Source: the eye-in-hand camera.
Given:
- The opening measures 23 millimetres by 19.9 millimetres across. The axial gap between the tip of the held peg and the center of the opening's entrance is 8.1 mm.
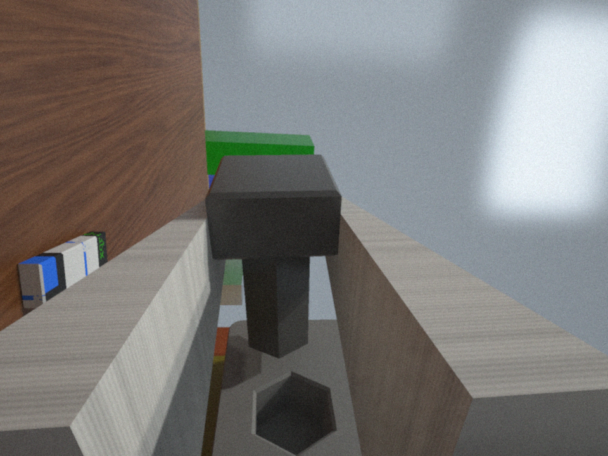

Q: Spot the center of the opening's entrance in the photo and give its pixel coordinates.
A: (293, 409)
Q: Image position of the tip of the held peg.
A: (278, 332)
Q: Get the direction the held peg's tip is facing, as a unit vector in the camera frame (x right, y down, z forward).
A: [-0.01, 0.88, 0.47]
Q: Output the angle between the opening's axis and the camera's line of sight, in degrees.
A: 35
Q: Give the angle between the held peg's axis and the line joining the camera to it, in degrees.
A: 46
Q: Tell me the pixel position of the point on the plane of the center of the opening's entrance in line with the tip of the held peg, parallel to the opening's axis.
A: (277, 352)
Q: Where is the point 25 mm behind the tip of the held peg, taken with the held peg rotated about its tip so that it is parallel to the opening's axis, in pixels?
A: (281, 264)
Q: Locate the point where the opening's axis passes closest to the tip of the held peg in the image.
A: (295, 388)
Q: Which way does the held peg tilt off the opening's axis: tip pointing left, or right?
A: Right
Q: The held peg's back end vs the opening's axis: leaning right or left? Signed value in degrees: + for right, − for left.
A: -3
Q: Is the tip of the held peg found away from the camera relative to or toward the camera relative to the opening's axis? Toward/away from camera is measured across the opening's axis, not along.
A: Away
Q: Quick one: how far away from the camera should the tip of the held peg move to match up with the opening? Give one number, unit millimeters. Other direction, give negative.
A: -19
